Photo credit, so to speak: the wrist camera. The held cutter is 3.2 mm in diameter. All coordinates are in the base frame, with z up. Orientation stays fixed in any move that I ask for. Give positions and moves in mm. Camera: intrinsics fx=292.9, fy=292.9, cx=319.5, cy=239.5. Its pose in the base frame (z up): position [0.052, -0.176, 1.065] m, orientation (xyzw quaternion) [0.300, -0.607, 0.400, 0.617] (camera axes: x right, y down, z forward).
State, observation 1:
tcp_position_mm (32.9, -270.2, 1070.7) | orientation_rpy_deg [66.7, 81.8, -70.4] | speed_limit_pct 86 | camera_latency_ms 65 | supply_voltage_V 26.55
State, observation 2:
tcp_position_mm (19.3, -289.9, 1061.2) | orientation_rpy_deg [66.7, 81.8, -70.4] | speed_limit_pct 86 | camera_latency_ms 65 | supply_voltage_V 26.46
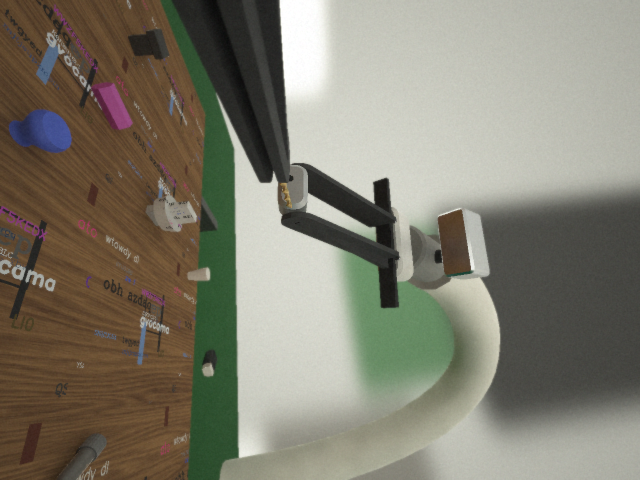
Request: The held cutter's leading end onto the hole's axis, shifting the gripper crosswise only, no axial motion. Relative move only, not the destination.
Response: (11.9, -12.8, 2.0)
